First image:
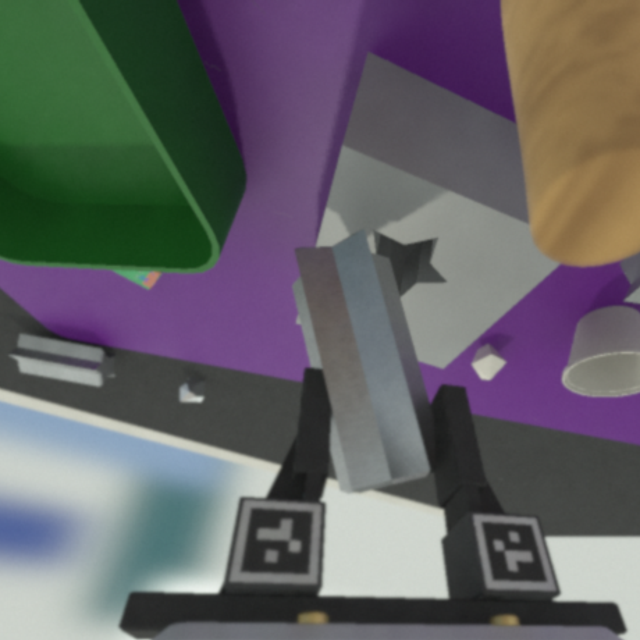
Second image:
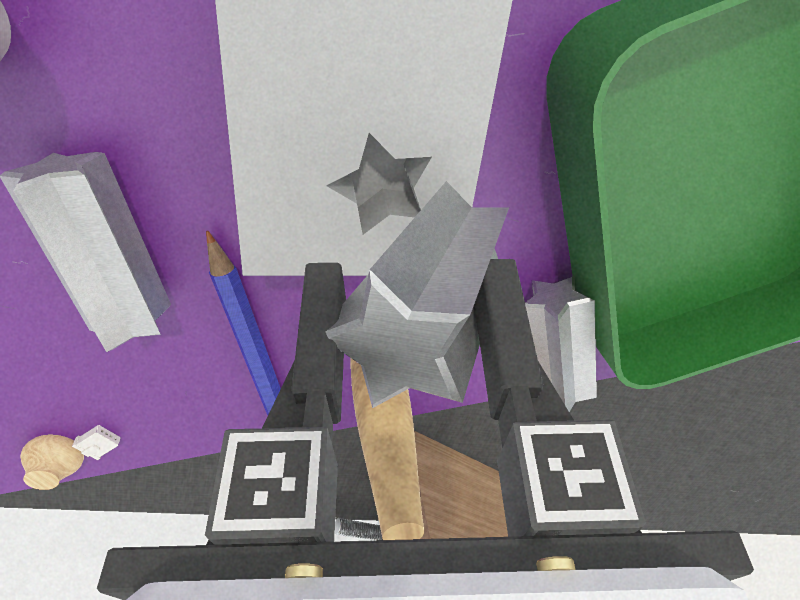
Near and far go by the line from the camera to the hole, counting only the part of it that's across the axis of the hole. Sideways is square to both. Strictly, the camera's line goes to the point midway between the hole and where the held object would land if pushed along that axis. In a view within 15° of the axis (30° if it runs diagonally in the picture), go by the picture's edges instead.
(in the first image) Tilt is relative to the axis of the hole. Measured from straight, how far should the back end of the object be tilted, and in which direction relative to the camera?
11°, toward the camera
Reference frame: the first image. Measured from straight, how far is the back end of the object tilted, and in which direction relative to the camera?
11°, away from the camera
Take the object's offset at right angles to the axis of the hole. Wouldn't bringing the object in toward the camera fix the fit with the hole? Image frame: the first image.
No
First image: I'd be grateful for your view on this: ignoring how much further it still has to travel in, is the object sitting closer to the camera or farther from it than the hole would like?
closer
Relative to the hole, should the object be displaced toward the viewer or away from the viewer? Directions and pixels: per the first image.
Away from the viewer
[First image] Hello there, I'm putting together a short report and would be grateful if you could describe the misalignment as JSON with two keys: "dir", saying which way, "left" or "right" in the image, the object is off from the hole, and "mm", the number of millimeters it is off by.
{"dir": "left", "mm": 20.5}
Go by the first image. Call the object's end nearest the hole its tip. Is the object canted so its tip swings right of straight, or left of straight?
Left
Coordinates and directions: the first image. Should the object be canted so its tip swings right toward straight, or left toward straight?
Right
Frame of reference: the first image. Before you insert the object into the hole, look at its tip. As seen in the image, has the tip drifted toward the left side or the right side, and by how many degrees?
The left side, 24 degrees
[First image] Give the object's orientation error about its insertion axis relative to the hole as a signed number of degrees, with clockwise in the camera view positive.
-6°
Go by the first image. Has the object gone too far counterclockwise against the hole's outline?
Yes
